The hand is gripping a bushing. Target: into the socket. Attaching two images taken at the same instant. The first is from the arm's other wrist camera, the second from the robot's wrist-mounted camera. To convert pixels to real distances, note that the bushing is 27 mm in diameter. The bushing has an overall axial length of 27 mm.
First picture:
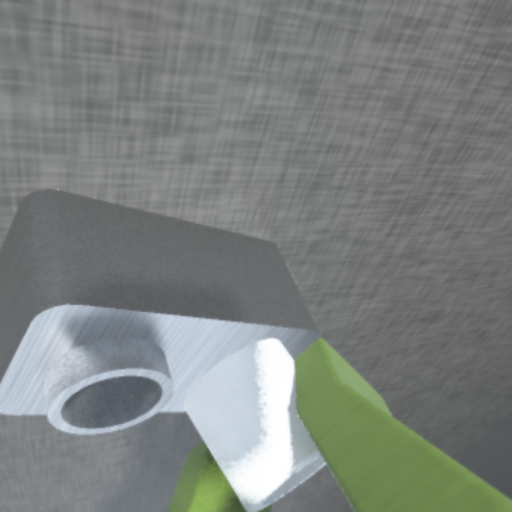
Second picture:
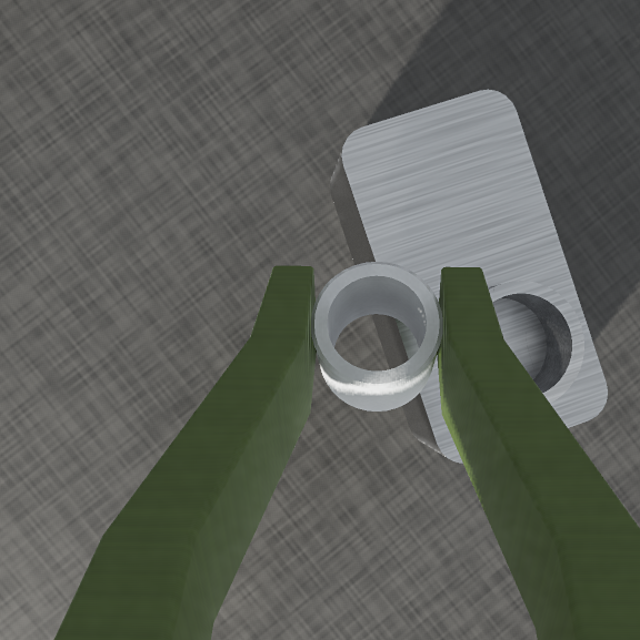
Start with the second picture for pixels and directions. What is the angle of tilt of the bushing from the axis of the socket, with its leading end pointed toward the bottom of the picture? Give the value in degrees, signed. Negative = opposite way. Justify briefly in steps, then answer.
Leading end at [376, 354]
20 mm back along its center line: [376, 332]
If it were straight, that would be at [389, 355]
The difference has a component of 23.5 px toward the top of the picture
At about 4.73 px/mm, that's 23.5 / 4.73 = 5.0 mm
Its back end leans asin(5.0 / 20) = 14° that way, so its leading end points toward the bottom of the picture
Answer: +14
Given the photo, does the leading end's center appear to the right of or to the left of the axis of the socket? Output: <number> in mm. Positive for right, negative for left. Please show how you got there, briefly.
Leading end at [376, 354], socket at [521, 345]
Gap along the axis ≈ 16.8 mm
Pushed straight in, it lands at [367, 354]
Its miss has a component of 154.0 px left
Scale that way ≈ 3.79 px/mm
Offset = 154.0 / 3.79 = 40.6 mm
Answer: -40.6
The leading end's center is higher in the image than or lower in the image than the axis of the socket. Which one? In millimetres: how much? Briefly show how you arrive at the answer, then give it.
Leading end at [376, 354], socket at [521, 345]
Gap along the axis ≈ 16.8 mm
Pushed straight in, it lands at [367, 354]
Its miss has a component of 8.8 px toward the bottom of the picture
Scale that way ≈ 3.86 px/mm
Offset = 8.8 / 3.86 = 2.3 mm
Answer: Lower, 2.3 mm
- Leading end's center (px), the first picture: [234, 375]
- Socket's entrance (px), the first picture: [113, 403]
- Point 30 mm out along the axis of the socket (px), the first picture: [133, 509]
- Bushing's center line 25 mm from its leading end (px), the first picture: [295, 467]
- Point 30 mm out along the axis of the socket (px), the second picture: [563, 345]
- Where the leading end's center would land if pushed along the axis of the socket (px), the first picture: [214, 320]
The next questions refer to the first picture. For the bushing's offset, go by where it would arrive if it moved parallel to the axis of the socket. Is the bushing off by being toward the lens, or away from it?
Toward the lens, 26.6 mm.
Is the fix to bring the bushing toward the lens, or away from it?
Away from the lens, 26.6 mm.
